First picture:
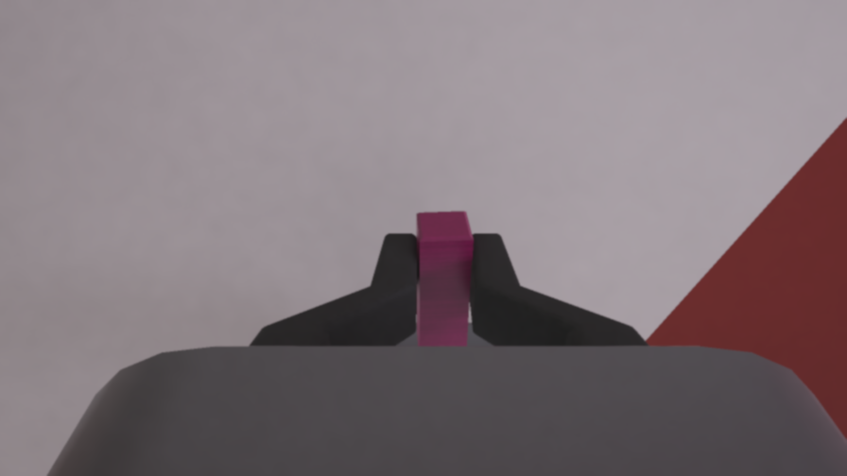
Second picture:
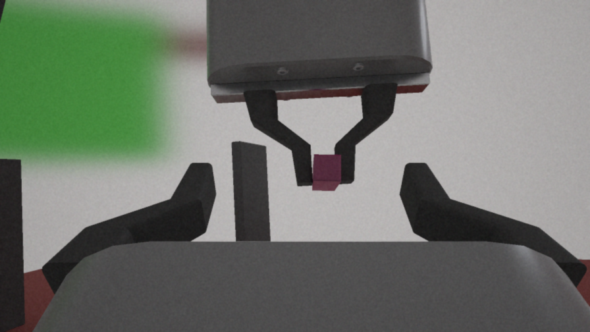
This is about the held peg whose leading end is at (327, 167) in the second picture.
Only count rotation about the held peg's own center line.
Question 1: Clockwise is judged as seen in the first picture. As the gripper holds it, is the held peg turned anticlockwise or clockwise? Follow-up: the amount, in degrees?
Anticlockwise, 4.0 degrees
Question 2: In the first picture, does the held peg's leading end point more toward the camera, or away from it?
Away
